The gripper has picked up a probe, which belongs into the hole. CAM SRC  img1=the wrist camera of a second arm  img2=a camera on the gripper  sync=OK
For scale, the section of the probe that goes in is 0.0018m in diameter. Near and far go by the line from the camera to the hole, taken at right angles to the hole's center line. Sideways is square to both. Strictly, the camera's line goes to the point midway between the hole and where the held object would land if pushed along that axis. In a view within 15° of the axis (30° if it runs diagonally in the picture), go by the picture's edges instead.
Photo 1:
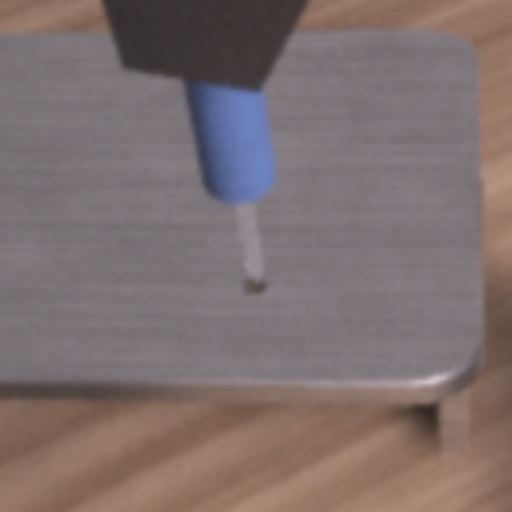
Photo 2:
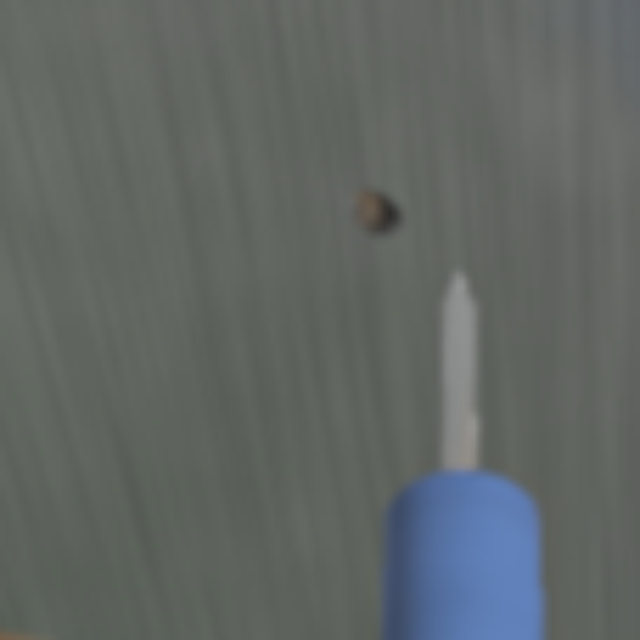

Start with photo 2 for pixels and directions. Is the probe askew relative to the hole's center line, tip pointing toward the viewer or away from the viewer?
Away

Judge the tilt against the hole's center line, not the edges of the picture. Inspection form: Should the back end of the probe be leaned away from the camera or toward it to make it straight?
The back end should be leaned 7° away from the camera.

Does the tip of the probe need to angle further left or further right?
Further right

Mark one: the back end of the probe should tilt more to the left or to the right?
left

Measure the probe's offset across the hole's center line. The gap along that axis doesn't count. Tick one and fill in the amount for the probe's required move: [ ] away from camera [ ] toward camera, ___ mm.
Away from camera, 4.4 mm

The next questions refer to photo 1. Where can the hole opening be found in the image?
(253, 286)

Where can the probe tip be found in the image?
(257, 282)

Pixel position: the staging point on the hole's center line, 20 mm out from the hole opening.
(242, 139)

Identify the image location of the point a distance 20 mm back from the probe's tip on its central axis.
(237, 168)

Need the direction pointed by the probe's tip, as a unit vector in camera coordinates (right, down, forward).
[0.14, 0.74, 0.65]

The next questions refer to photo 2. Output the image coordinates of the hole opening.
(375, 213)

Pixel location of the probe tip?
(457, 274)

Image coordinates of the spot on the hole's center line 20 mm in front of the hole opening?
(252, 445)

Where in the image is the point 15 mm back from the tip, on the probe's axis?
(460, 468)

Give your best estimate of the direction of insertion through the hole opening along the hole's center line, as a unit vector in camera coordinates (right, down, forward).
[0.33, -0.76, 0.56]

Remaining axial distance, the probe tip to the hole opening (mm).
5.5 mm

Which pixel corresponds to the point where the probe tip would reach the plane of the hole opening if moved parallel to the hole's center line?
(487, 213)

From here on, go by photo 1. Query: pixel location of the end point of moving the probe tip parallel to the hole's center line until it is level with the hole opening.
(260, 322)
